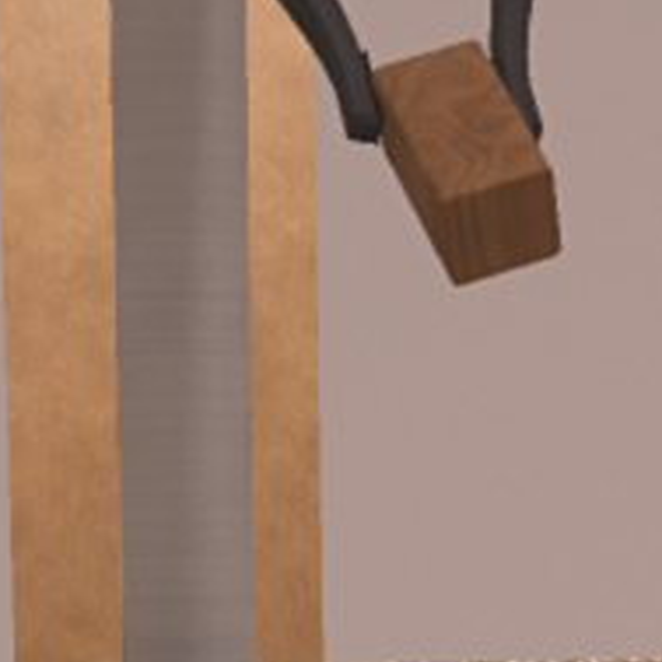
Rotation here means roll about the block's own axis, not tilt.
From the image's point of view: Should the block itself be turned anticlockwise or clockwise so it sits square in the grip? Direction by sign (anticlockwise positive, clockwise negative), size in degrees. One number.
-19
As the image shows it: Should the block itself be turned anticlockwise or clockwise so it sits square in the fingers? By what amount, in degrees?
19 degrees clockwise
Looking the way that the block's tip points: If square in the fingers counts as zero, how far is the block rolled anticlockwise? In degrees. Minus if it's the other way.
-19
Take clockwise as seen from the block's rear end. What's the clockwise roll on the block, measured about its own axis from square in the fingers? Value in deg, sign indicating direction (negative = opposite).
19
